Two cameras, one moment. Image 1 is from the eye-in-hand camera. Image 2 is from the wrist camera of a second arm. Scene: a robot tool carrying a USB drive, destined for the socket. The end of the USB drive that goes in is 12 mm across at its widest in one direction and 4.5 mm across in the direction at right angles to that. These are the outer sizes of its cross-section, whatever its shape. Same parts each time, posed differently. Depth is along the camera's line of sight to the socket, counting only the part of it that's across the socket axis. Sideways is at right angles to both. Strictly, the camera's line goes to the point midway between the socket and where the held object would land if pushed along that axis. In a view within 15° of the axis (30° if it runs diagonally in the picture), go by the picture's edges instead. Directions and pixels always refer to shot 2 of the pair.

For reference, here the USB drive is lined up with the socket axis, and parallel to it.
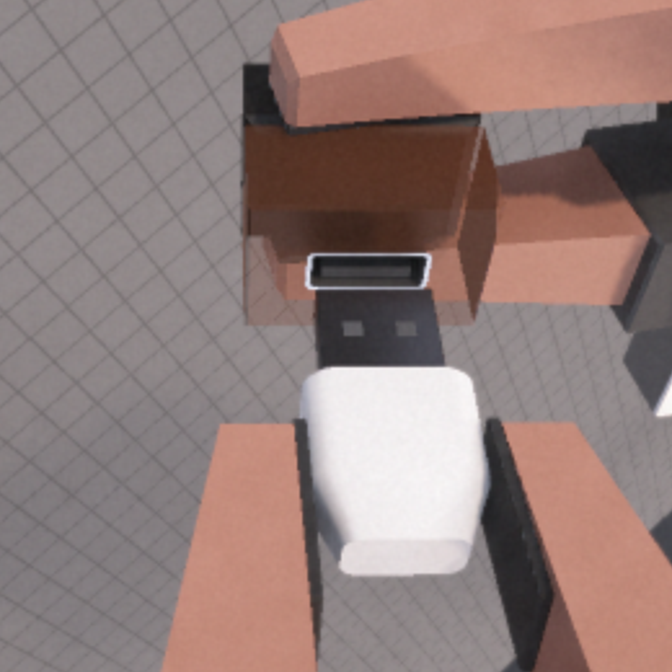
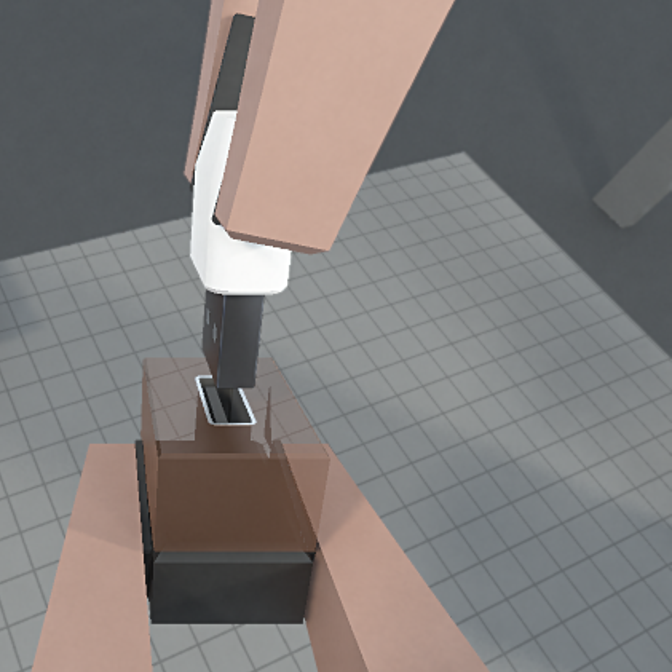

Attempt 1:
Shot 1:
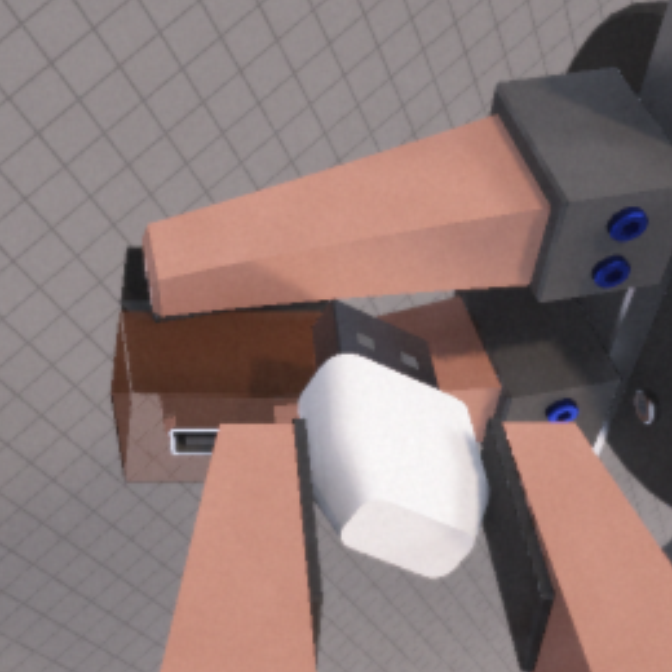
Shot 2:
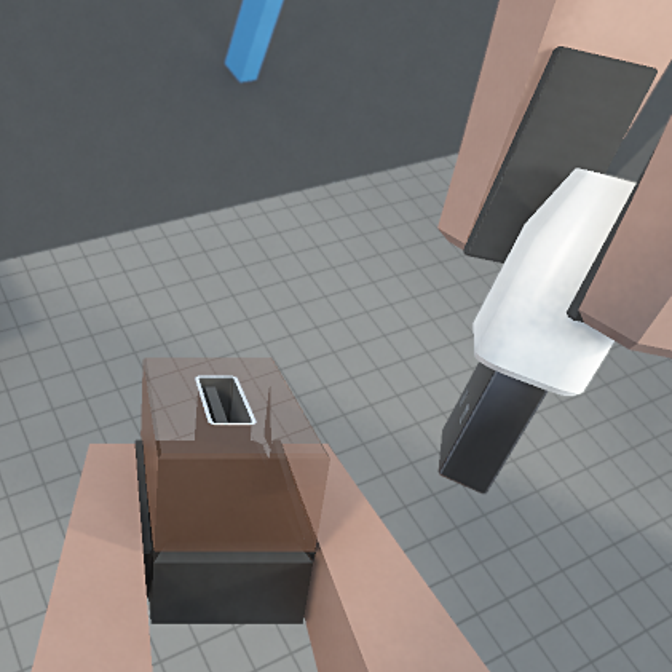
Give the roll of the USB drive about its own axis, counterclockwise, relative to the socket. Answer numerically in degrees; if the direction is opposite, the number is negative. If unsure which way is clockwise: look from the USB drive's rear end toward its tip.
-29
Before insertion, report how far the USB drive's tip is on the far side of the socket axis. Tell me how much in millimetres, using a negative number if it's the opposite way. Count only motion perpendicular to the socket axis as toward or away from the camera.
-6.7
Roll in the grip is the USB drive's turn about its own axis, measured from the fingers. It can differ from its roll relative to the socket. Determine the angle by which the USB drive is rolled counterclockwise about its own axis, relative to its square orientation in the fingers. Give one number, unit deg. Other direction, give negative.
-28

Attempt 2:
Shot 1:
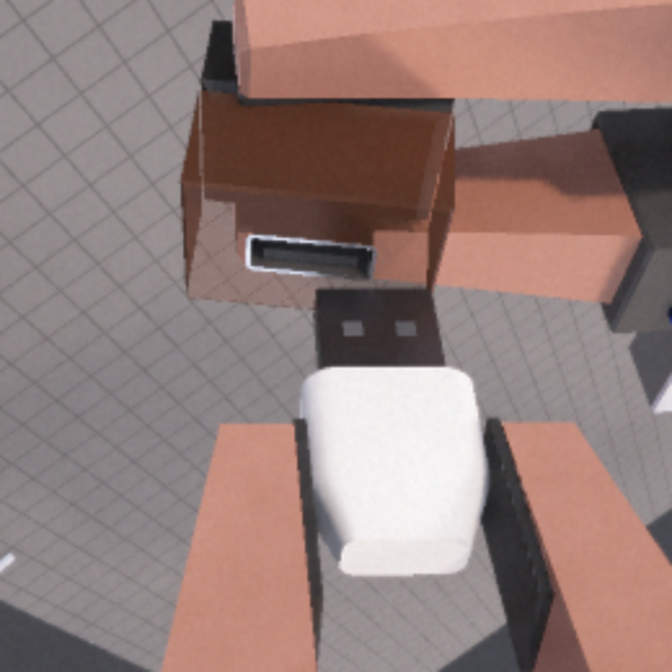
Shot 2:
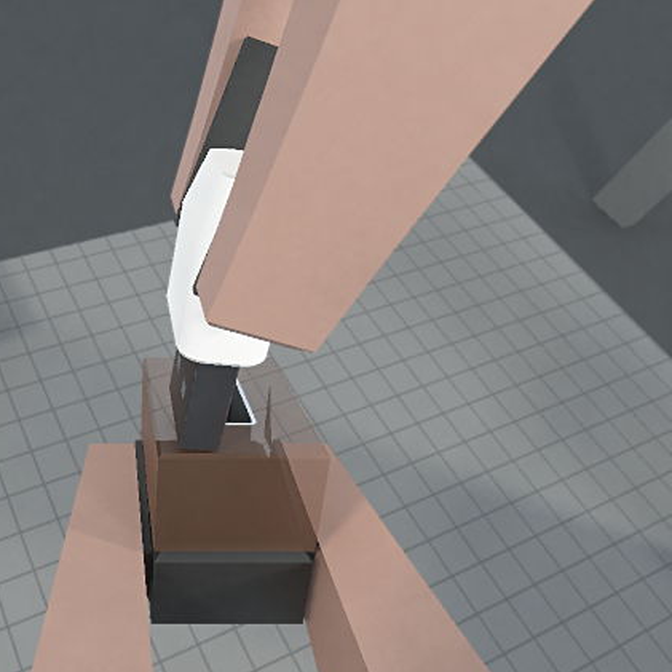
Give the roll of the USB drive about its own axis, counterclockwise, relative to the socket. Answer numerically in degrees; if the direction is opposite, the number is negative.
0
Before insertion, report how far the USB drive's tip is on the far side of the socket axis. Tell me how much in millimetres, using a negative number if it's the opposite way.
-7.5
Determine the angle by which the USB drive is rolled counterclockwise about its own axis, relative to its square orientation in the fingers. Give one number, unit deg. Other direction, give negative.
0

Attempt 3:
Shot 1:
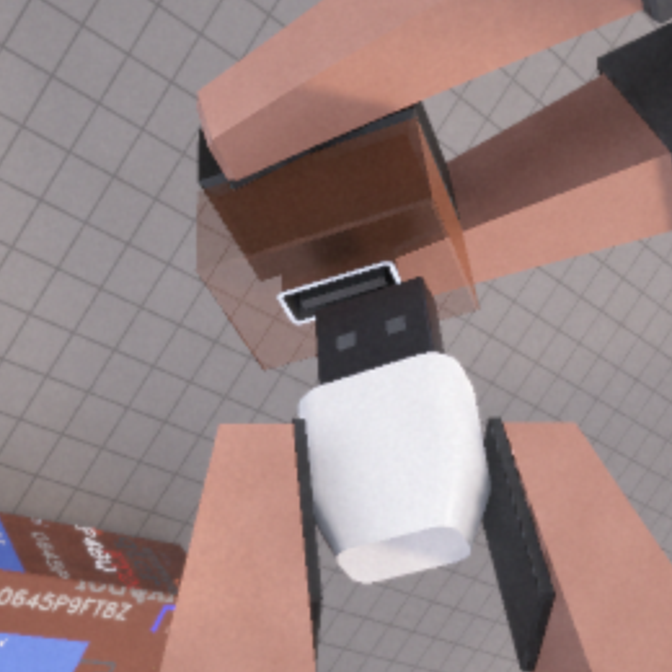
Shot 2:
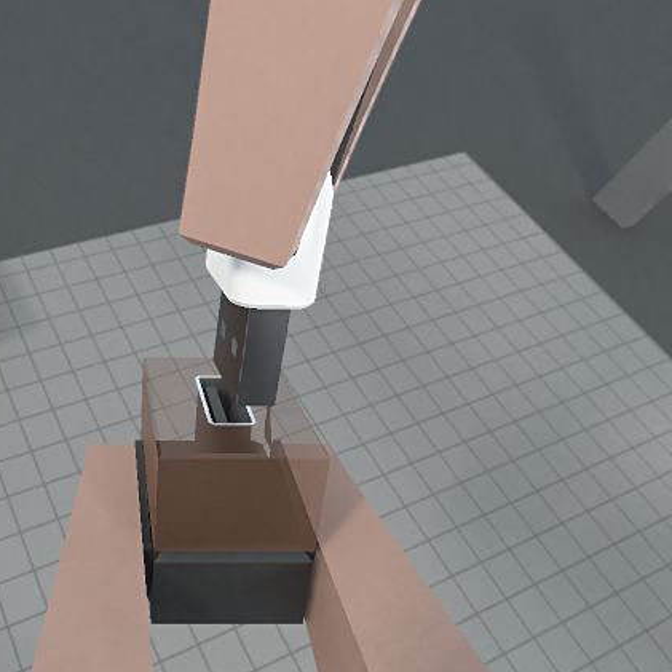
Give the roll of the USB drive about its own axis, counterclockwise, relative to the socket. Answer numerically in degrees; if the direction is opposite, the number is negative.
+3
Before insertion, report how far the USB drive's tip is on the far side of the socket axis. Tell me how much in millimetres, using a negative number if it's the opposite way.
-3.4
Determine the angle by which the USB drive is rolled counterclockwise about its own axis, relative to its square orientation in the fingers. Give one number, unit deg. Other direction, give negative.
+28
